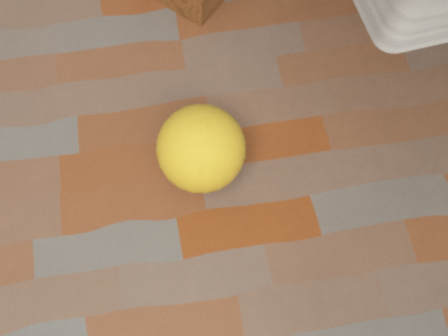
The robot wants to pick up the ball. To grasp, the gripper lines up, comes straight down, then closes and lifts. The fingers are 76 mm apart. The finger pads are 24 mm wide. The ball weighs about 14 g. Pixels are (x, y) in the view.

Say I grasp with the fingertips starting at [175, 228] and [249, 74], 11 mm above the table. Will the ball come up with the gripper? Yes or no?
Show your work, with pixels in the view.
Way in: clear.
The fingers overlap it by 24 mm from their tips.
Width at the pads: 34 mm
Once gripped, the pads press on it head-on.
Weight: about 14 g
Center of mass: [200, 148], 4 mm horizontally from the middle of where it's gripped
The pads can hold that.
Answer: Yes
